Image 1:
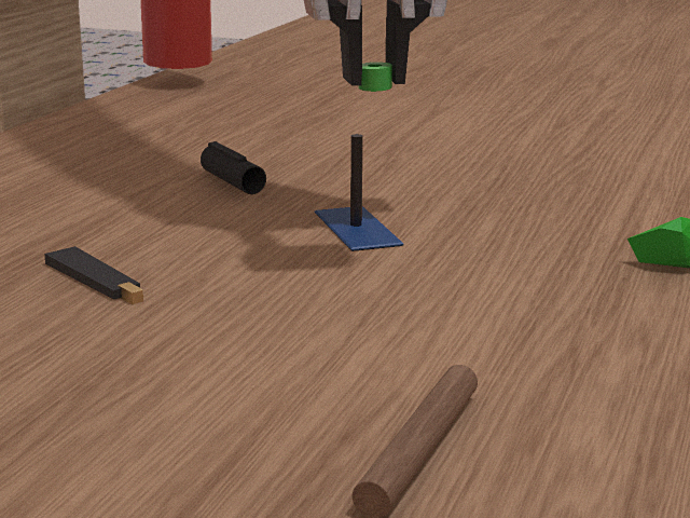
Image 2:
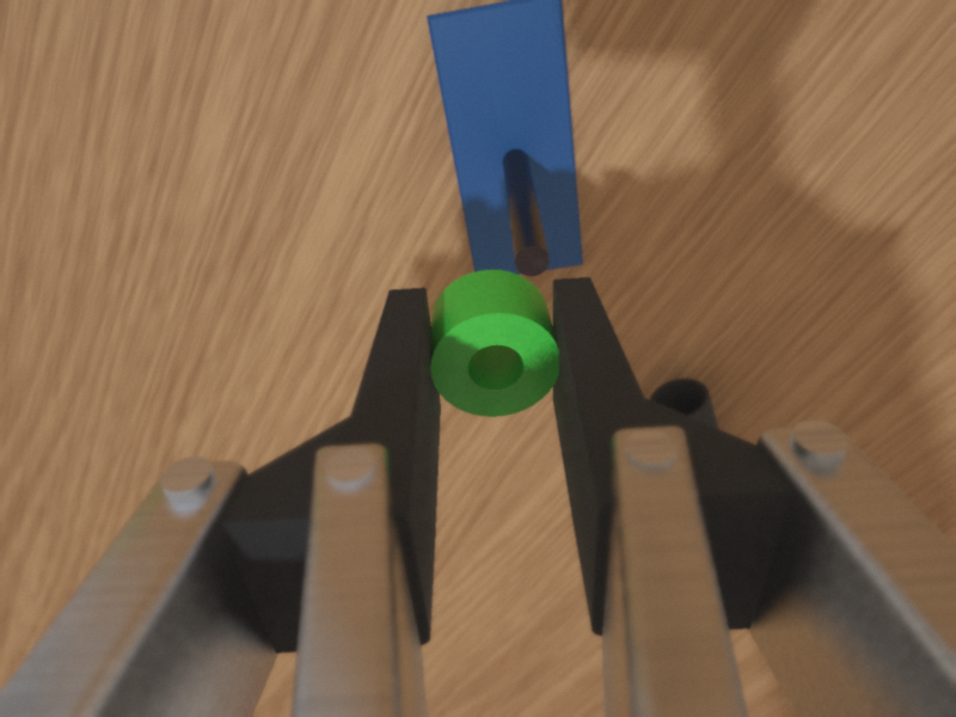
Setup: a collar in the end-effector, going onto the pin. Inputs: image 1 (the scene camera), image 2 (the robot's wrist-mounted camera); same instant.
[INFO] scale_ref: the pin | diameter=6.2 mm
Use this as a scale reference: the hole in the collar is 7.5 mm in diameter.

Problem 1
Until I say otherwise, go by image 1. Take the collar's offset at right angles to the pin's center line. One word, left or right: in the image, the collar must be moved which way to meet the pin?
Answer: left
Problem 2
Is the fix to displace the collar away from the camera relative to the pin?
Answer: Yes
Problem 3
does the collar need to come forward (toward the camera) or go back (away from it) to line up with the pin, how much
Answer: back, 2.8 mm
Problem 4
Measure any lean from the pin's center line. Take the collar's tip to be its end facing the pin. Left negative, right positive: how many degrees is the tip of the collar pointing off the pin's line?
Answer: 2°
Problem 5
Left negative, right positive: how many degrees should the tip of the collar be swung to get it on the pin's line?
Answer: -2°
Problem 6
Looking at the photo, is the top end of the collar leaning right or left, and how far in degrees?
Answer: Left, 2°
